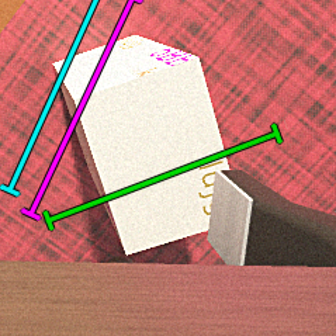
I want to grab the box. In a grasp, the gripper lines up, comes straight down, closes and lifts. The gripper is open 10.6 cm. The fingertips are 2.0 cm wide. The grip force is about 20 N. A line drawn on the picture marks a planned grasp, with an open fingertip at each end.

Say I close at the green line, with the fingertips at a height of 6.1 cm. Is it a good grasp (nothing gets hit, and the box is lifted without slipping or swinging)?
Yes
